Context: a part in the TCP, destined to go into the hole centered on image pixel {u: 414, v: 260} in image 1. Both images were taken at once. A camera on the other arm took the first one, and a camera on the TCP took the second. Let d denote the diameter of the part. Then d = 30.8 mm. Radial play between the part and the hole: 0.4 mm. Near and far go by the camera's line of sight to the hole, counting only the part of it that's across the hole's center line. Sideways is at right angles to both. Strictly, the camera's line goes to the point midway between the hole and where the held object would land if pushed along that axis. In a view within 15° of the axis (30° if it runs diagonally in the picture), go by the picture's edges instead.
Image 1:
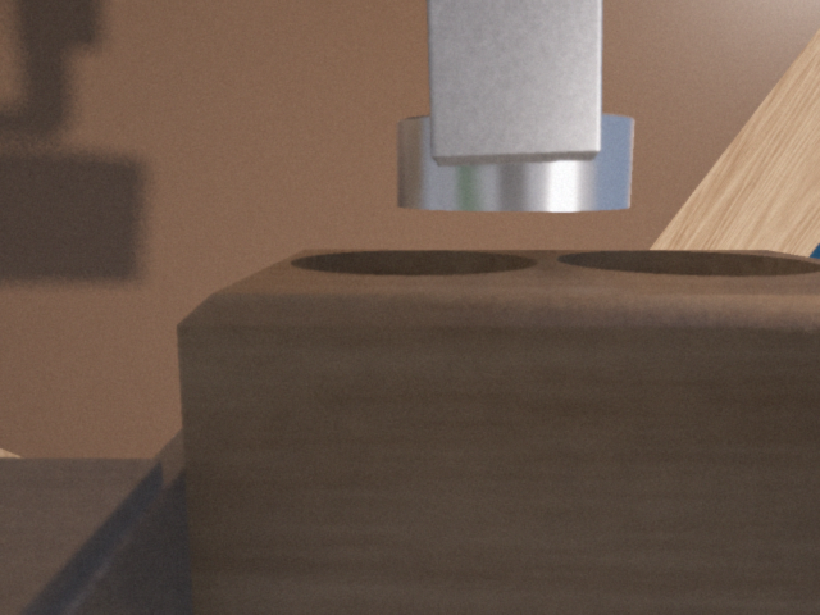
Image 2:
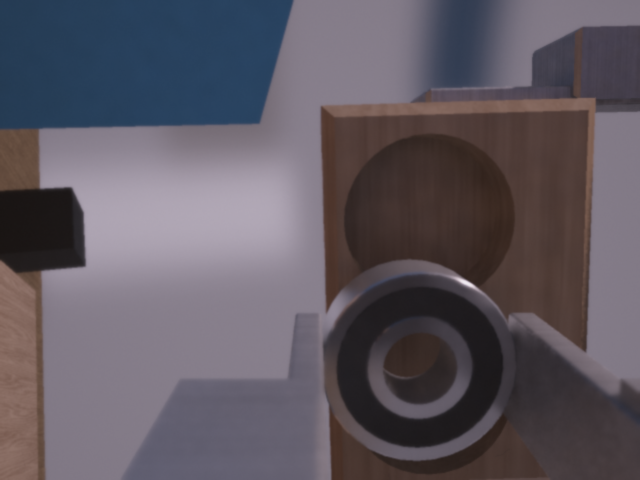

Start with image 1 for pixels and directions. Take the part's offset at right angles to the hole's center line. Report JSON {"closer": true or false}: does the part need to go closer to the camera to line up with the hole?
{"closer": true}
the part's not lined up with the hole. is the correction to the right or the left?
to the left
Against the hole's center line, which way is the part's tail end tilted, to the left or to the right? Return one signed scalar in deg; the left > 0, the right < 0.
0
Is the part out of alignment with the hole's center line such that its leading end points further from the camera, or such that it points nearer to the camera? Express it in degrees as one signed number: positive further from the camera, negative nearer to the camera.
1
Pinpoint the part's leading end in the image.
[510, 205]
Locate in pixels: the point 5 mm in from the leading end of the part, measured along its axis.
[511, 168]
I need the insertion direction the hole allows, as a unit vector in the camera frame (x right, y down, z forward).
[0.00, 0.99, 0.16]
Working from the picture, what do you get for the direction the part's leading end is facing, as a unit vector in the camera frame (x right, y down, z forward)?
[0.00, 0.98, 0.18]
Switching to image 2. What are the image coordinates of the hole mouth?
[429, 397]
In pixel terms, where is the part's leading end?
[407, 345]
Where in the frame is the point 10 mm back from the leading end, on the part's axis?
[418, 366]
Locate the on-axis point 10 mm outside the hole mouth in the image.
[441, 422]
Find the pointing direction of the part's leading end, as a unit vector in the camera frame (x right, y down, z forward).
[-0.03, -0.13, 0.99]
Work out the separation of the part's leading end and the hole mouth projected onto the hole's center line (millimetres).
6.9
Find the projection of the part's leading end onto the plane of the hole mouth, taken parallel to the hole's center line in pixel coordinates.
[401, 333]
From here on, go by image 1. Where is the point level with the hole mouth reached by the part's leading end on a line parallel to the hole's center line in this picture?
[509, 256]
